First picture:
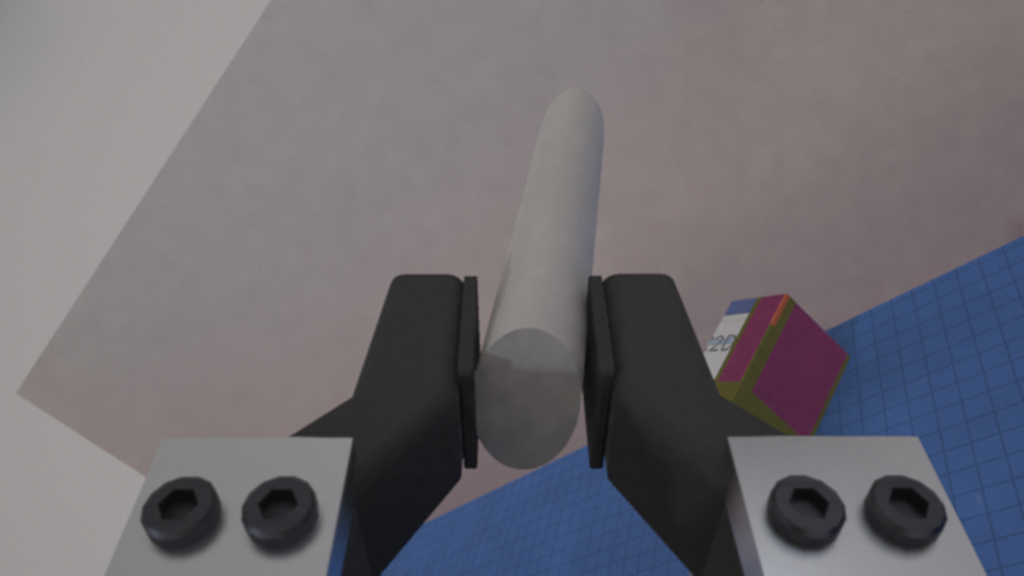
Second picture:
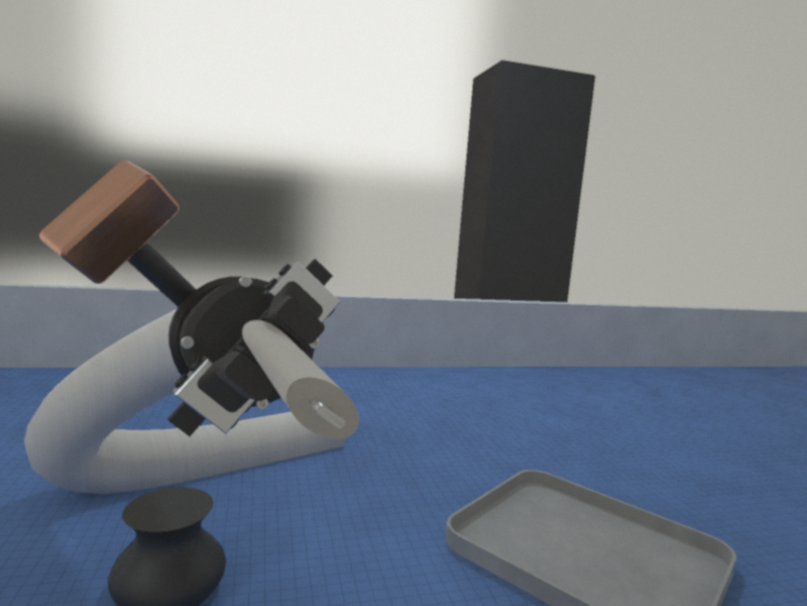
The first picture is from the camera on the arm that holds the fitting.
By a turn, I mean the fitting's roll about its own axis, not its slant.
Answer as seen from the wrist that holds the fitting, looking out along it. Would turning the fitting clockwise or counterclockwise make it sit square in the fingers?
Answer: counterclockwise
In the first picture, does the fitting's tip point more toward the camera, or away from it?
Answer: away
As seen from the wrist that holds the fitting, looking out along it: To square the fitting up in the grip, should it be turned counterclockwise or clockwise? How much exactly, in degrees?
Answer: counterclockwise, 5 degrees
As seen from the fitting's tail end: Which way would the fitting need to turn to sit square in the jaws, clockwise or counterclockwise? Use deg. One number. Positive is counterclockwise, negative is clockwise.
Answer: 5
